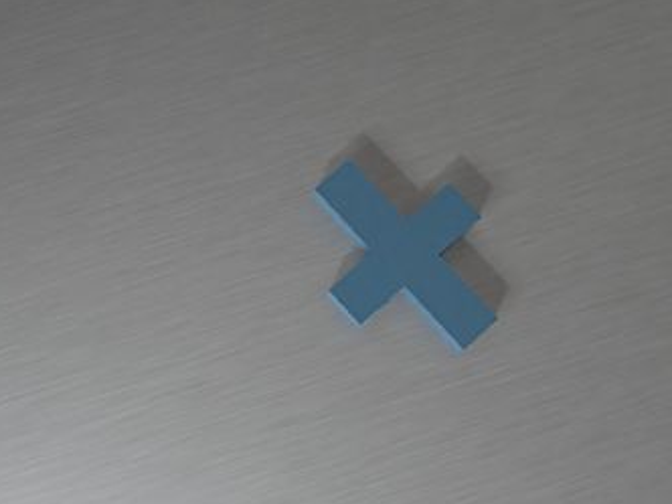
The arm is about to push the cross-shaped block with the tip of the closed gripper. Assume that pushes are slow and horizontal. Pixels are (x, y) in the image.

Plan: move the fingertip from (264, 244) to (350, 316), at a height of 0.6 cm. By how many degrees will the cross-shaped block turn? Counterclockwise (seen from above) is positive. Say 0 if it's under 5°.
29
